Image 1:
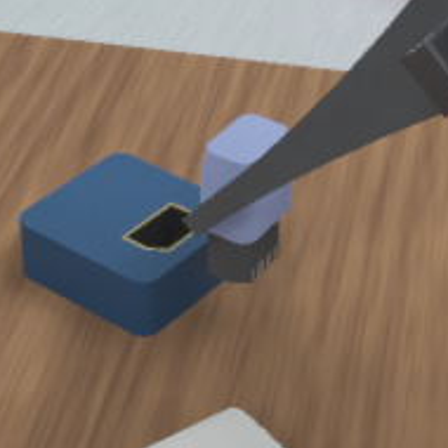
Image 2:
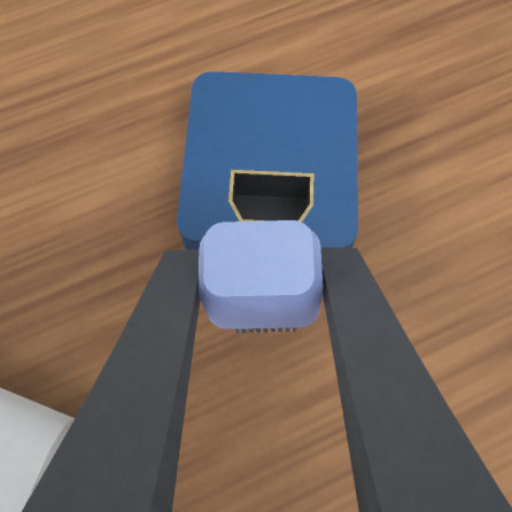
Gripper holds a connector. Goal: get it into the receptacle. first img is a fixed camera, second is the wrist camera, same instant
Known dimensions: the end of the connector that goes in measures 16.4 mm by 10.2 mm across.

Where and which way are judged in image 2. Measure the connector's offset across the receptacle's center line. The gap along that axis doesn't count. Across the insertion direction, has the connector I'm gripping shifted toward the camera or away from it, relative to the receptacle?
It has shifted toward the camera.
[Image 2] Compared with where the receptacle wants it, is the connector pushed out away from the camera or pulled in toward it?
Pulled in
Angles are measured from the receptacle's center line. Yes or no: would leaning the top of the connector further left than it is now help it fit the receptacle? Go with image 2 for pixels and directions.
no
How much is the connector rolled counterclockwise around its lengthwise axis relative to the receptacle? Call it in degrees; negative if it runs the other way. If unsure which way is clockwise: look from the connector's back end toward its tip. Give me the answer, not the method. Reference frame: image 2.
4
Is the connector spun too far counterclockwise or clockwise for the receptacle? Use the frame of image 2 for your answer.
Counterclockwise
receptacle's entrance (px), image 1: (166, 229)
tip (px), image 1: (246, 262)
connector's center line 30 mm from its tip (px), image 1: (247, 154)
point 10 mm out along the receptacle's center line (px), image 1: (166, 194)
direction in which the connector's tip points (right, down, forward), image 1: [-0.01, 0.78, 0.63]
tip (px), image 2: (265, 305)
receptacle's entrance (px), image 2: (271, 197)
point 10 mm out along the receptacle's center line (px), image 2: (271, 180)
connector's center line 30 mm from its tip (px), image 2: (259, 264)
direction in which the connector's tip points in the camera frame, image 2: [0.05, 0.48, 0.87]
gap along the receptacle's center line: 1 mm
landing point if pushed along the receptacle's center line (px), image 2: (265, 307)
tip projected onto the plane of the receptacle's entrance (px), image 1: (246, 267)
